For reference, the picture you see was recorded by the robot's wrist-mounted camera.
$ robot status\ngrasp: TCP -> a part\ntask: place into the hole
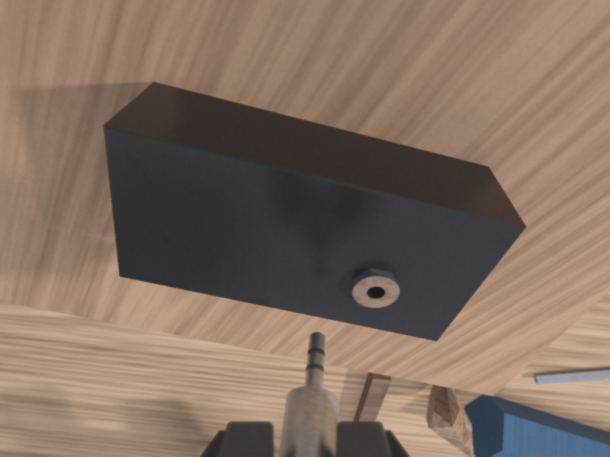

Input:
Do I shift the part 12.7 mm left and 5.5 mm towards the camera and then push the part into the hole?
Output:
No. That move goes the wrong way. Move the part 12.7 mm right and 5.5 mm towards the camera. Then guide it straight in.

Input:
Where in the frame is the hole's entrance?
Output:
(375, 292)

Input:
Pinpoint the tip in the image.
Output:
(317, 335)

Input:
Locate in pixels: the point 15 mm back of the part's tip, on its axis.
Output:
(312, 404)

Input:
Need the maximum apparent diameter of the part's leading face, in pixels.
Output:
11

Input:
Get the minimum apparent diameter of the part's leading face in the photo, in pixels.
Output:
7

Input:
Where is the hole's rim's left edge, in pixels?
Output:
(366, 292)

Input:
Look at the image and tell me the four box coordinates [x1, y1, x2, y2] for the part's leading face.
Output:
[311, 331, 323, 338]

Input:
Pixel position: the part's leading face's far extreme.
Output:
(317, 338)

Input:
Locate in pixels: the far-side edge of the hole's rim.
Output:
(375, 298)

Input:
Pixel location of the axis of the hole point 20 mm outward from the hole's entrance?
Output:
(385, 379)

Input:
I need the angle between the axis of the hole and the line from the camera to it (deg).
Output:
48.2

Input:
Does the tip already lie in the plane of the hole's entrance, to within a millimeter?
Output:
no

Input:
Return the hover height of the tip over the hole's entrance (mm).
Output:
7.0

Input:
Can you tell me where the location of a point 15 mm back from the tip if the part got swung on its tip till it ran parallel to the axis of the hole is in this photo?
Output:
(314, 404)

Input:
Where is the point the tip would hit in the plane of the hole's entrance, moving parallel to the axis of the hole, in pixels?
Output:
(318, 309)
